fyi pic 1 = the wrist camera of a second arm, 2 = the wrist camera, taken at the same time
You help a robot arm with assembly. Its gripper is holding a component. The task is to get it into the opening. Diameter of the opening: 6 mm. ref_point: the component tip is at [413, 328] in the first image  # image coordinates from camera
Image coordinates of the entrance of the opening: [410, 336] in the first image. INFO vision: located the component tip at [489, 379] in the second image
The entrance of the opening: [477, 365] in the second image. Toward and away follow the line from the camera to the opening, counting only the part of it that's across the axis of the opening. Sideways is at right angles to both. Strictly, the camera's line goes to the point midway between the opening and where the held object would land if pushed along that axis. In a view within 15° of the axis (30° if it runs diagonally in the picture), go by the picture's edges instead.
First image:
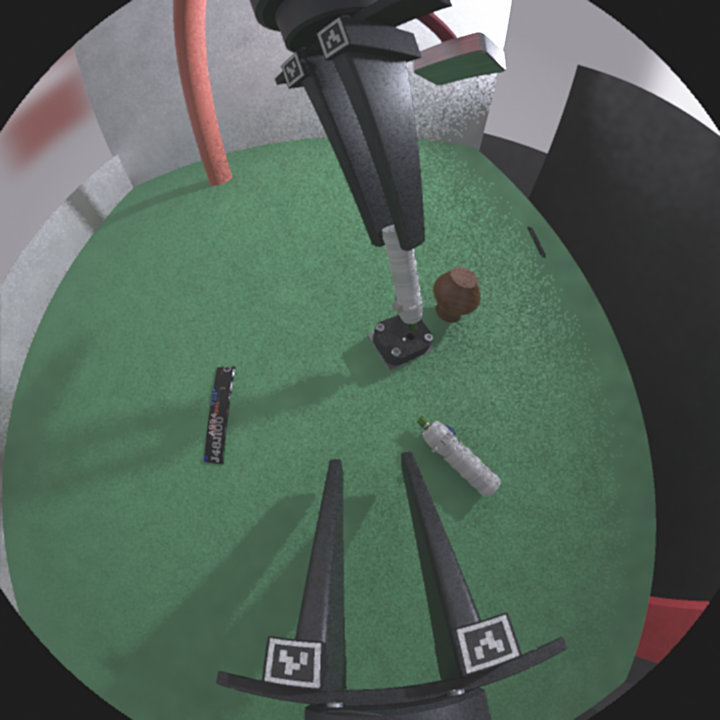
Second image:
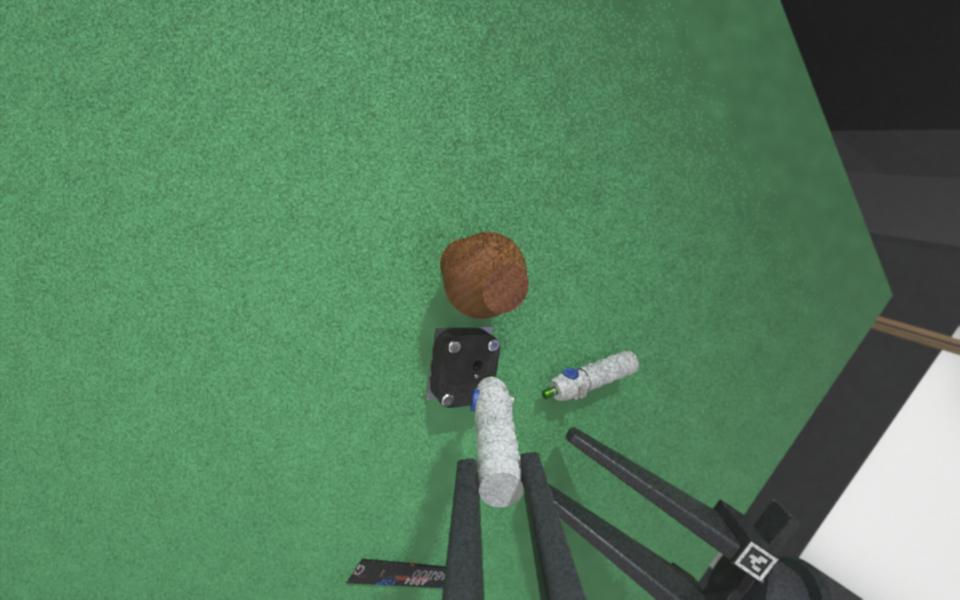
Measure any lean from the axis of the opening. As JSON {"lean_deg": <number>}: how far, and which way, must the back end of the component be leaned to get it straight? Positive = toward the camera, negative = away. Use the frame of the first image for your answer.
{"lean_deg": 9}
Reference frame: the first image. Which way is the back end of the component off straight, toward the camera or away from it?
Away from the camera, by 9°.
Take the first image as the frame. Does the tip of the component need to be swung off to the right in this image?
No.
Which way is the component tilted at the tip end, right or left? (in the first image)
Right
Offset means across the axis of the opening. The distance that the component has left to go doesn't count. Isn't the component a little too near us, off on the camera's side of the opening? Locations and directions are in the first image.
Yes
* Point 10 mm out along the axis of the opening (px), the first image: [414, 328]
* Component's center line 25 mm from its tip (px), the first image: [408, 297]
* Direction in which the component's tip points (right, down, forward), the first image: [0.24, 0.71, 0.66]
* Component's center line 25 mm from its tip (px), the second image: [492, 408]
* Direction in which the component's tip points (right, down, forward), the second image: [-0.03, -0.35, 0.94]
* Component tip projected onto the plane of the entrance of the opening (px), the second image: [478, 369]
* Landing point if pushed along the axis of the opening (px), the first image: [409, 338]
